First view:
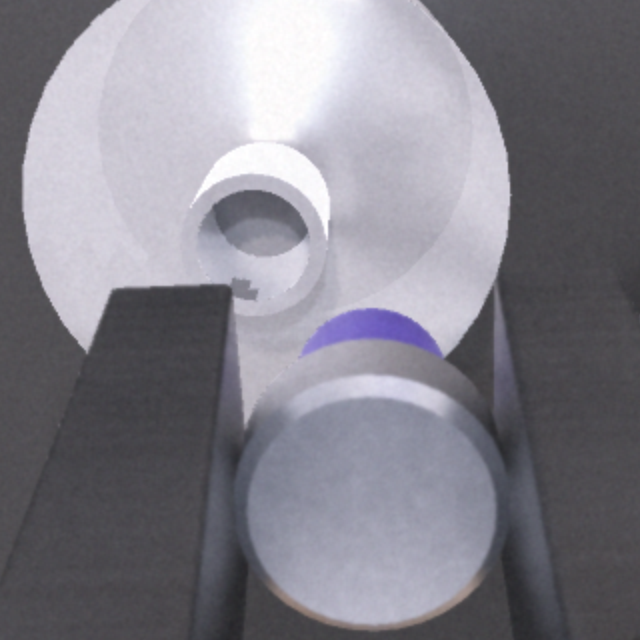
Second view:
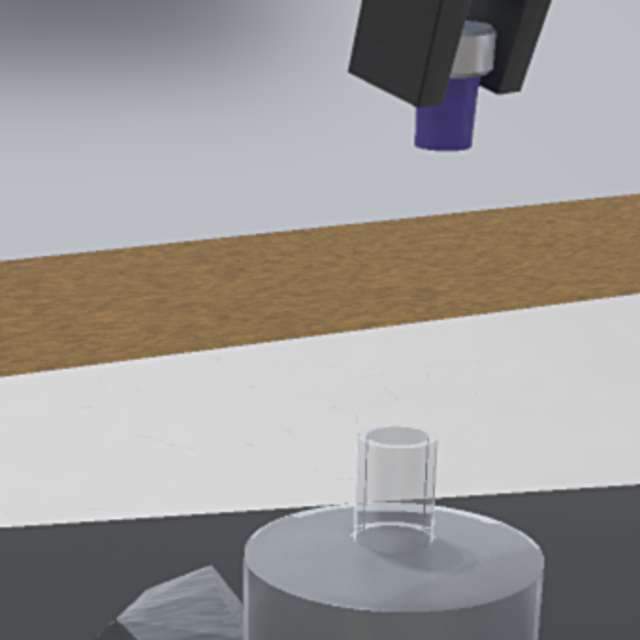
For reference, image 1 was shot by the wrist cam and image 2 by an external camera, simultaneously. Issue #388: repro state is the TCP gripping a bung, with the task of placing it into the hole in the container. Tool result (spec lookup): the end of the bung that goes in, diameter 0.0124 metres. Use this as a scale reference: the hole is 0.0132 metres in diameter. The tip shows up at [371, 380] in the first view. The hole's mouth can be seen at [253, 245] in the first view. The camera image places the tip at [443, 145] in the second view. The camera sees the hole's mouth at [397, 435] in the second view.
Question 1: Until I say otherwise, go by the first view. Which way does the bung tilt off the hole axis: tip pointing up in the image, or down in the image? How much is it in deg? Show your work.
Tip at [371, 380]
20 mm back along its center line: [371, 489]
If it were straight, that would be at [376, 476]
The difference has a component of 13.3 px down in the image
At about 14.67 px/mm, that's 13.3 / 14.67 = 0.9 mm
Its back end leans asin(0.9 / 20) = 3° that way, so its tip points up in the image
Answer: up, 3°
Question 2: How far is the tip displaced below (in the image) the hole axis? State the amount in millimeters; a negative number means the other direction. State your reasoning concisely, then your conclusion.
Tip at [371, 380], hole at [253, 245]
Gap along the axis ≈ 58.5 mm
Pushed straight in, it lands at [363, 224]
Its miss has a component of 21.1 px up in the image
Scale that way ≈ 8.44 px/mm
Offset = 21.1 / 8.44 = 2.5 mm
Answer: -2.5
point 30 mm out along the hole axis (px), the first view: [234, 313]
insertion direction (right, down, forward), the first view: [0.01, -0.23, 0.97]
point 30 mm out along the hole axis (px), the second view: [403, 296]
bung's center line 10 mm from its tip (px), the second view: [446, 95]
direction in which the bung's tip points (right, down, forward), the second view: [0.00, 0.89, 0.45]
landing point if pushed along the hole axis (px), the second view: [429, 421]
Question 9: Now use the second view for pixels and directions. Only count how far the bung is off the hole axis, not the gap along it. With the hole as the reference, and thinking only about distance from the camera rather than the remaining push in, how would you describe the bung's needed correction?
Closer to the camera
